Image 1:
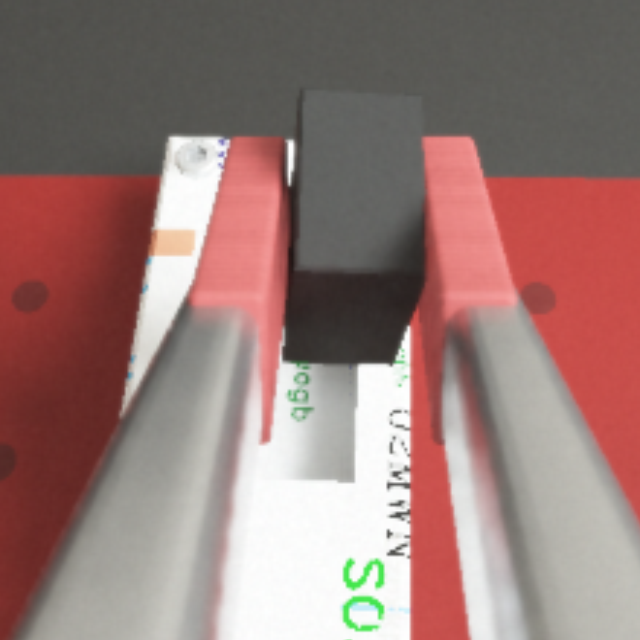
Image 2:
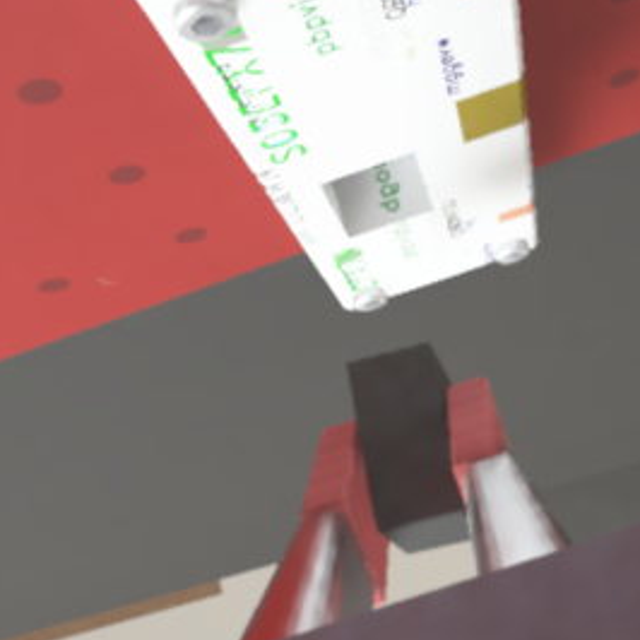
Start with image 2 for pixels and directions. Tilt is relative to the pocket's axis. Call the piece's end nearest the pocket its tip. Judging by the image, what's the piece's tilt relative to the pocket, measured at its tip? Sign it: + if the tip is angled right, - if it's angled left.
6°
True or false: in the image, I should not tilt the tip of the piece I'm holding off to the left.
False
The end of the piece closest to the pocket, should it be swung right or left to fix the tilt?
It should be swung left.
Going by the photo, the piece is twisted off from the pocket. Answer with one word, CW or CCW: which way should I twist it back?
CW
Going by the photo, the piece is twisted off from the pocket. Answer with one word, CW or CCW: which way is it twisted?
CCW
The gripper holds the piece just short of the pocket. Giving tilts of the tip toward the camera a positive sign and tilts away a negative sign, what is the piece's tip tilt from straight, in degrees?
-5°
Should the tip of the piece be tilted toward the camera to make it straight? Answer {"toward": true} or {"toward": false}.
{"toward": true}
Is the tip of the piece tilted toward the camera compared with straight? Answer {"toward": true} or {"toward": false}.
{"toward": false}
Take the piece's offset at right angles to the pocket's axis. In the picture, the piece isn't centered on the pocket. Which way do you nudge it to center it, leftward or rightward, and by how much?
Rightward, 5 mm
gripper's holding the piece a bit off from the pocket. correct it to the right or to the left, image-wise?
to the right
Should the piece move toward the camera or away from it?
toward
